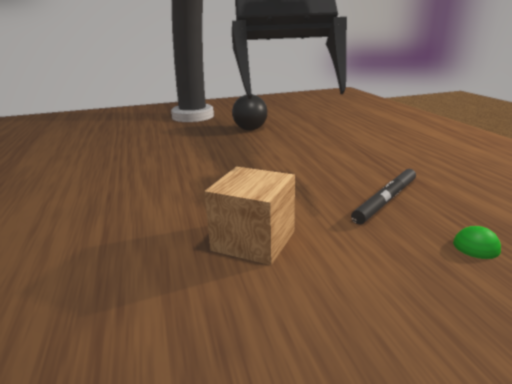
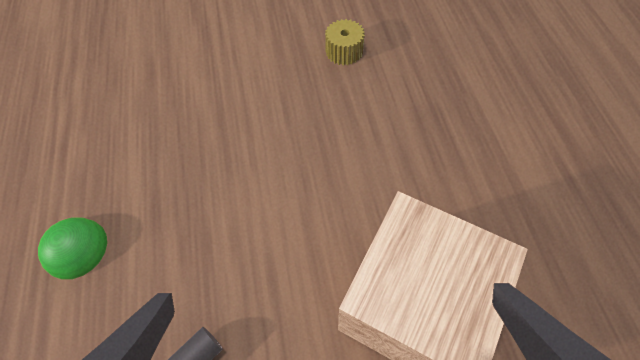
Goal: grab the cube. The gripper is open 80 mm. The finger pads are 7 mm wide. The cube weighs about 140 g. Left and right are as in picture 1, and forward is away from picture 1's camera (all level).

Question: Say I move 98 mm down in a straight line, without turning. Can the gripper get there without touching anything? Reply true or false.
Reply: false
